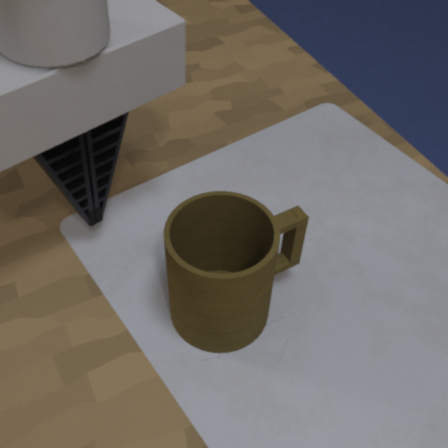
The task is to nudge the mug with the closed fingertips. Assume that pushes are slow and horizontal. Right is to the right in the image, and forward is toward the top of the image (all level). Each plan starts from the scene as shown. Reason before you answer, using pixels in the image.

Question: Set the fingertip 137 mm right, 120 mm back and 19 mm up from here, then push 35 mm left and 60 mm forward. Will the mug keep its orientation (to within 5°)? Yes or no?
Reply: Center of mass: (228, 275)
Path: (287, 349) to (227, 267)
The line of the push goes through the center of mass.
That leaves almost no lever to turn it.
Answer: Yes

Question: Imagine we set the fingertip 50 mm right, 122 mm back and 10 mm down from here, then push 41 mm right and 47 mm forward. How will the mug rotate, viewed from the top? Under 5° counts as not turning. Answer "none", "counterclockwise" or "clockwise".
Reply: Center of mass: (228, 275)
Path: (142, 375) to (210, 311)
Looking along the push, its line passes 1 mm right of the center of mass.
That leaves almost no lever to turn it.
Answer: none

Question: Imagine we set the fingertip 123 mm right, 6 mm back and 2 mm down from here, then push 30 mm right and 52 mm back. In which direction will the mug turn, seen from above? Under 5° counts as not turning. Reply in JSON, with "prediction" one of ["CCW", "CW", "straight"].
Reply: Center of mass: (228, 275)
Path: (254, 228) to (301, 285)
Looking along the push, its line passes 45 mm left of the center of mass.
Pushing on the left turns it clockwise.
Answer: {"prediction": "CW"}

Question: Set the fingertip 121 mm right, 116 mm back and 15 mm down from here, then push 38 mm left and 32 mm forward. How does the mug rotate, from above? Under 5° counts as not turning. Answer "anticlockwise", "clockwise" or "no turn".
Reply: Center of mass: (228, 275)
Path: (256, 370) to (197, 326)
Looking along the push, its line passes 30 mm left of the center of mass.
Pushing on the left turns it clockwise.
Answer: clockwise

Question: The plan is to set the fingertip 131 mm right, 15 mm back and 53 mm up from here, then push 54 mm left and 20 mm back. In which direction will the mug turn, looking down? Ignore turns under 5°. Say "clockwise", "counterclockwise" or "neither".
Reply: Center of mass: (228, 275)
Path: (273, 183) to (191, 203)
Looking along the push, its line passes 33 mm right of the center of mass.
Pushing on the right turns it counterclockwise.
Answer: counterclockwise

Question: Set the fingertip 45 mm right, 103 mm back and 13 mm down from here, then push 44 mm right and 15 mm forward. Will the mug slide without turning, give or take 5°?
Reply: Center of mass: (228, 275)
Path: (138, 349) to (207, 330)
Looking along the push, its line passes 21 mm right of the center of mass.
Pushing on the right turns it counterclockwise.
Answer: No

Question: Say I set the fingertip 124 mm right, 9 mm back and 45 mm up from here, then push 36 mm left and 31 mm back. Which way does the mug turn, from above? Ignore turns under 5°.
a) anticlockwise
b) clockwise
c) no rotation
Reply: Center of mass: (228, 275)
Path: (260, 185) to (207, 217)
Looking along the push, its line passes 26 mm right of the center of mass.
Pushing on the right turns it counterclockwise.
Answer: a

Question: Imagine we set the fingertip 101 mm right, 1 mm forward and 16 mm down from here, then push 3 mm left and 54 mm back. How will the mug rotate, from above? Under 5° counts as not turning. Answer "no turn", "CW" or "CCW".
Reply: Center of mass: (228, 275)
Path: (224, 232) to (220, 289)
Looking along the push, its line passes 5 mm right of the center of mass.
Pushing on the right turns it counterclockwise.
Answer: CCW
